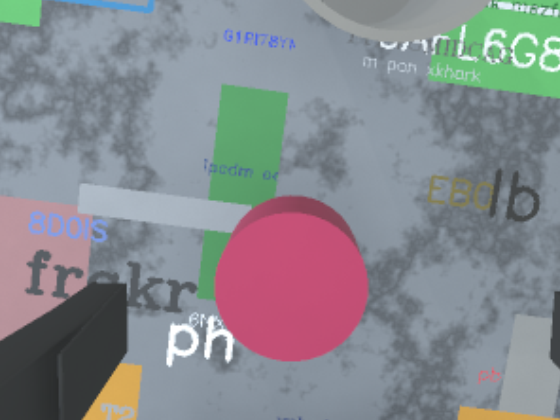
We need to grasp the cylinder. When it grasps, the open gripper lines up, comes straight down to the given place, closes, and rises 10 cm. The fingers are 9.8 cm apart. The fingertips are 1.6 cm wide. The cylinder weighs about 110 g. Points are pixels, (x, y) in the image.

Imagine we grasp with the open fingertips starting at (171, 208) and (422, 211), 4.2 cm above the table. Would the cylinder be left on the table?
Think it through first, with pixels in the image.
Way in: clear.
Between the pads: nothing. They close 0.2 cm short of it.
Answer: Yes.
